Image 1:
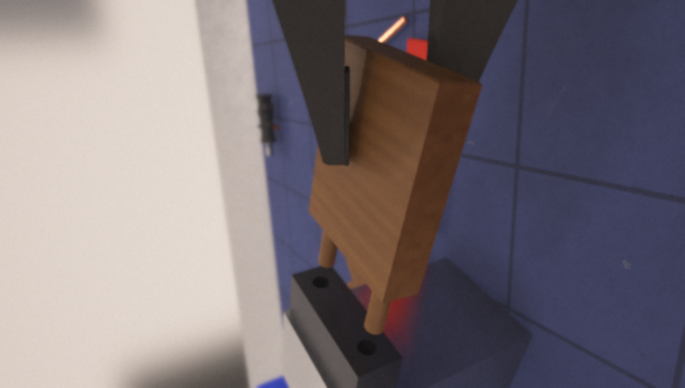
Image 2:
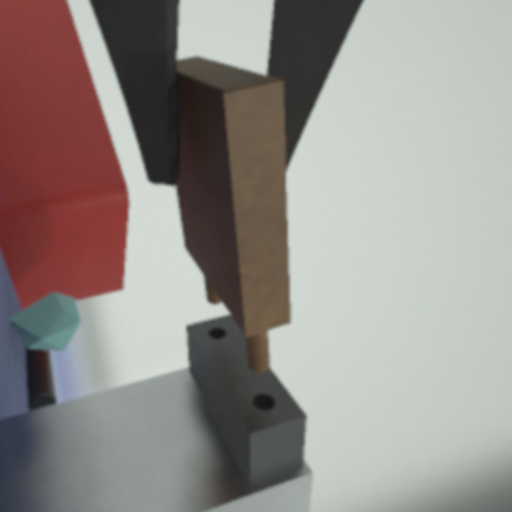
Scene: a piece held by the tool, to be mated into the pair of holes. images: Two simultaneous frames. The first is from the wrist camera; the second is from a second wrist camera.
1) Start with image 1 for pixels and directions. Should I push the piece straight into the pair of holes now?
Not yet. Tilt the piece's rear end 4° left and 4° closer to the camera, pivoting on its leading end. Shift the piece 1 mm left and 2 mm farther from the camera. Then slide it straight in.
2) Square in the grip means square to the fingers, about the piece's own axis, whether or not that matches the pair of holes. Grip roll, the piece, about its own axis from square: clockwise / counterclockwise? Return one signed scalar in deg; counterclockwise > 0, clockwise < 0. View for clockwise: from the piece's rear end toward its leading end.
27
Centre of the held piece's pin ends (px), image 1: (347, 293)
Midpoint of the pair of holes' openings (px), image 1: (342, 312)
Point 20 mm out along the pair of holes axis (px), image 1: (348, 261)
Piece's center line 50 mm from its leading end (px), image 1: (381, 130)
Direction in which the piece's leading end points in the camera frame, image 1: [-0.15, 0.87, 0.47]
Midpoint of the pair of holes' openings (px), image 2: (238, 364)
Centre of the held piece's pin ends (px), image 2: (235, 330)
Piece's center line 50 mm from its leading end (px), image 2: (216, 151)
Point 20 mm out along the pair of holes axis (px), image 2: (237, 302)
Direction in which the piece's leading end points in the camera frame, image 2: [0.15, 0.88, 0.45]
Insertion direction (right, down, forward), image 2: [0.07, 0.90, 0.42]
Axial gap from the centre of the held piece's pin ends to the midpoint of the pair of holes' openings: 10 mm
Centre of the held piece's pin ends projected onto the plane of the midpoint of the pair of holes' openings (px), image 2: (235, 359)
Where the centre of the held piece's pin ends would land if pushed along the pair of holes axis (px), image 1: (344, 317)
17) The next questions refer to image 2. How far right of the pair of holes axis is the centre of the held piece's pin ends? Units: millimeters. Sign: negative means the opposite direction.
-1
